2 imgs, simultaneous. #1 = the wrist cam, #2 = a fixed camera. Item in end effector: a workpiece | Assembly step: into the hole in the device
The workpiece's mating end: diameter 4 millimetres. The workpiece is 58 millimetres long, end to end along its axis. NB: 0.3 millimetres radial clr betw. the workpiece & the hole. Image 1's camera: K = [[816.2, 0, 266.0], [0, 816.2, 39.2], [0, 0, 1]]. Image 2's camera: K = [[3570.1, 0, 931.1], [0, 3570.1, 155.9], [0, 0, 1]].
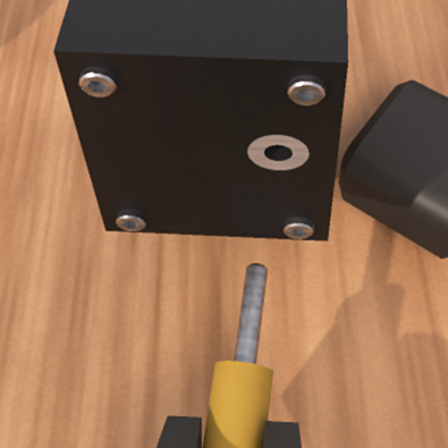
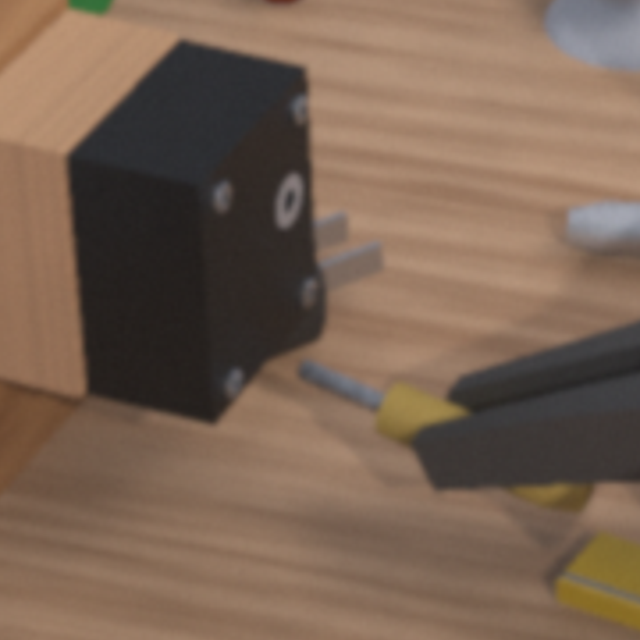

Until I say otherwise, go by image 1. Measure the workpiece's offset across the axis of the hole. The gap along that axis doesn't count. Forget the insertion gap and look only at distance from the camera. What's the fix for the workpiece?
Move it toward the camera.

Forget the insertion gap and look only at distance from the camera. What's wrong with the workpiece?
Too far from the camera.

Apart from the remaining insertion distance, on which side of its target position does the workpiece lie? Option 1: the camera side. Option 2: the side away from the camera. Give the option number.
2

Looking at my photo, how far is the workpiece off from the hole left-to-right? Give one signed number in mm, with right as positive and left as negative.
-2.4 mm

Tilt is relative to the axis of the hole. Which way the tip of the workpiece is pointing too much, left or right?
It points too much to the right.

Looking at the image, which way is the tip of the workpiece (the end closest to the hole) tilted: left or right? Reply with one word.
right

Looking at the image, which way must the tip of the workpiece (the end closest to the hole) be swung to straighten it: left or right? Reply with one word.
left

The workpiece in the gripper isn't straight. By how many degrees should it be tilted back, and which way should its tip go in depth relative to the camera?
10°, tip away from the camera

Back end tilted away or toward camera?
away
